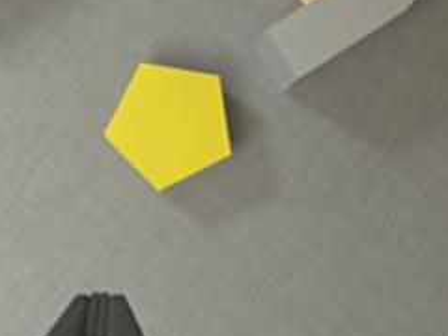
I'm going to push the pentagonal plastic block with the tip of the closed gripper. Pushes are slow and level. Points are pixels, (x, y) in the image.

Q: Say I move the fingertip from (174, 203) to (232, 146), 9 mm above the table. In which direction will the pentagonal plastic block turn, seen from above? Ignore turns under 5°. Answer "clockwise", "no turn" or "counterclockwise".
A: counterclockwise
